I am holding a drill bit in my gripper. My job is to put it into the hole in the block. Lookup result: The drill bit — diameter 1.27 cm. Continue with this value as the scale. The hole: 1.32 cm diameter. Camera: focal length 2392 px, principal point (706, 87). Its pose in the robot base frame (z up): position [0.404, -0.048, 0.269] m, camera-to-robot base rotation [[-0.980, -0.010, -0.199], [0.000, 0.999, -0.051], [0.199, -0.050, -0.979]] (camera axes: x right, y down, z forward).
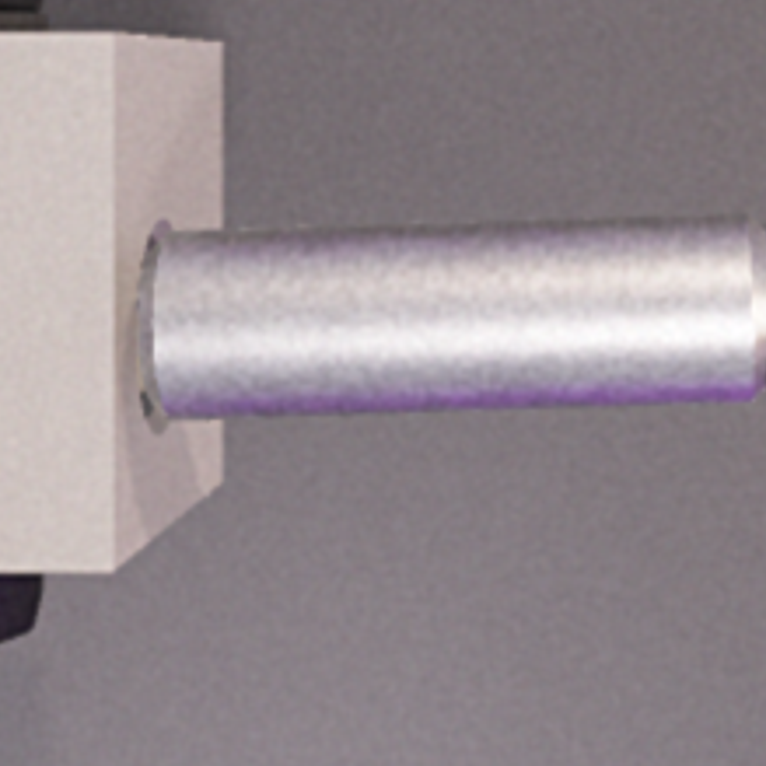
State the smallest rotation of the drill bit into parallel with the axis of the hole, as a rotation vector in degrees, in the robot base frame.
[0, 1, -2]
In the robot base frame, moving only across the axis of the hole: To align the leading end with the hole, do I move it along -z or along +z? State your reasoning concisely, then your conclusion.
Move toward the bottom of the picture ≈ 0.0 mm, along [0.01, 1.00, 0.05]
Move to the far side ≈ 10.7 mm, along [-0.20, 0.05, -0.98]
z: 0.0 × 0.05 + 10.7 × -0.98 = -10.5 mm
Answer: -z
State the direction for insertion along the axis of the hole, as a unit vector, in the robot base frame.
[0.98, 0.00, -0.20]
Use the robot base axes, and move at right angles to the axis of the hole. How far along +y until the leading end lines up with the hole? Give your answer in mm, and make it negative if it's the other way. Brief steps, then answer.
Move toward the bottom of the picture ≈ 0.0 mm, along [0.01, 1.00, 0.05]
Move to the far side ≈ 10.7 mm, along [-0.20, 0.05, -0.98]
y: 0.0 × 1.0 + 10.7 × 0.05 = 0.5 mm
Answer: +0.5
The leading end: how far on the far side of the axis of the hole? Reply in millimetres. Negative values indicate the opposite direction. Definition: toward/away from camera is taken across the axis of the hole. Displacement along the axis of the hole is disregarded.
-10.7
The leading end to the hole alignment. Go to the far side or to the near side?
far side
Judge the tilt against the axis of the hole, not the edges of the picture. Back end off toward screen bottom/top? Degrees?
Toward screen top, 2°
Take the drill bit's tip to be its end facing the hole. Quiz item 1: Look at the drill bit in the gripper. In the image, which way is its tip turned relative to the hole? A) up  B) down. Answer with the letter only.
B
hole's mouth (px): (161, 326)
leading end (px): (154, 326)
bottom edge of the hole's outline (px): (159, 420)
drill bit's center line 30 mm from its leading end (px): (606, 312)
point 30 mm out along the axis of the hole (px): (584, 326)
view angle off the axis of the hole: 77°
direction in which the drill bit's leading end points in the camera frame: [-1.00, 0.03, -0.02]
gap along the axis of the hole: 1.9 mm
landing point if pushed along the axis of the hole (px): (125, 326)
